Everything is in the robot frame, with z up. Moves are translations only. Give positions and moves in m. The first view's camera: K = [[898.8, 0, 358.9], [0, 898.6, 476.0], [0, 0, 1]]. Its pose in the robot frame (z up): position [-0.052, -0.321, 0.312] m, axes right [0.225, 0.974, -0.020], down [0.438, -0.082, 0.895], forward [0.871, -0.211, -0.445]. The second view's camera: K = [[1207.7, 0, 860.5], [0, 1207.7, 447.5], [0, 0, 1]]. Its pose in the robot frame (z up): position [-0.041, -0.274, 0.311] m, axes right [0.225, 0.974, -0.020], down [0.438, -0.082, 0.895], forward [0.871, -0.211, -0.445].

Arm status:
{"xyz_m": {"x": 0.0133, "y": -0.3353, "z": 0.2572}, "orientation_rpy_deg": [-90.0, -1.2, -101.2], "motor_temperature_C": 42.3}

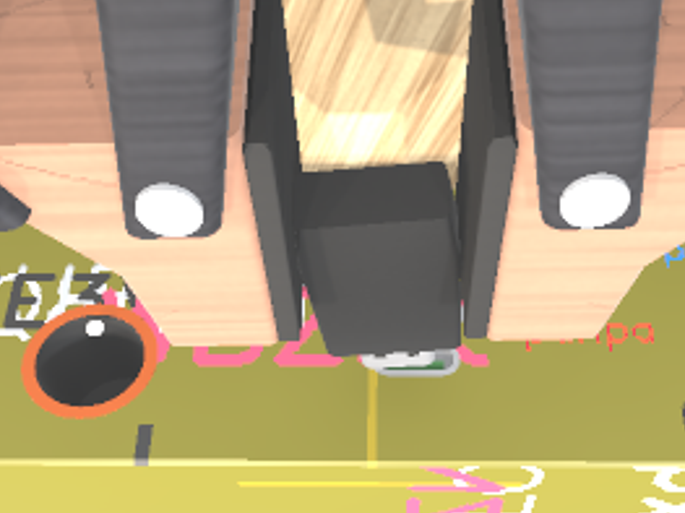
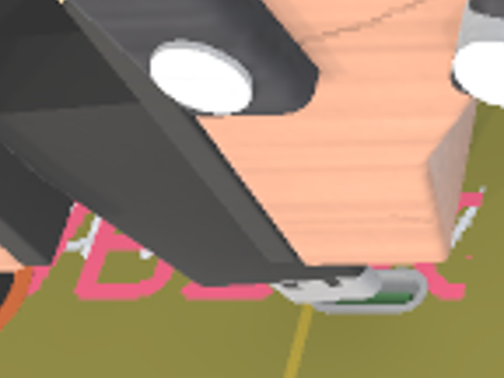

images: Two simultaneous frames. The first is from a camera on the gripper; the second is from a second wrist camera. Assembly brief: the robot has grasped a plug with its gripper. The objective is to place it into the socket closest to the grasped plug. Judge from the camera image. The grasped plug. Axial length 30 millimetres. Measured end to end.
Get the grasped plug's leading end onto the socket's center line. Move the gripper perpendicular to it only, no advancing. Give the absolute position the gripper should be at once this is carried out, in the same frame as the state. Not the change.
{"x": 0.0137, "y": -0.3334, "z": 0.2563}

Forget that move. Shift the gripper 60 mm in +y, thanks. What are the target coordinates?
{"x": 0.0133, "y": -0.2753, "z": 0.2572}
